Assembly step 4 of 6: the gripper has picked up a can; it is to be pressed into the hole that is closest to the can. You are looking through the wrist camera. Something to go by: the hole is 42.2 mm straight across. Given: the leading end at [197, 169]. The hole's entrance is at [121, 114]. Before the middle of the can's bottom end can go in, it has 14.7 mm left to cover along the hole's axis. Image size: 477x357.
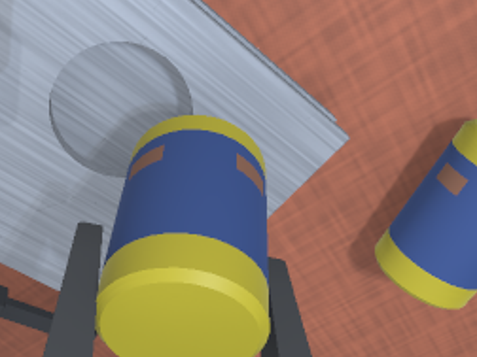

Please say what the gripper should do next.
Tilt the can's rear end 10° to the right and 8° toward the viewer, pivoting on its leading end. Shift the can 20.2 mm to the left and 12.9 mm toward the viewer. Then guide it straight in.
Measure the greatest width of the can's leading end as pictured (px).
120 px
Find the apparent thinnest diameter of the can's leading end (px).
97 px
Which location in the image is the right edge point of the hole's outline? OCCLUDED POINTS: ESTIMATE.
[192, 107]
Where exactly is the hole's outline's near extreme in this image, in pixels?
[110, 41]
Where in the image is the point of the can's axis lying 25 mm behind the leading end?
[191, 228]
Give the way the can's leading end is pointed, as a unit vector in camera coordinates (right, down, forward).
[0.08, -0.73, 0.68]
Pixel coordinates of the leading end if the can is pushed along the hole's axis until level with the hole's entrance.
[192, 146]
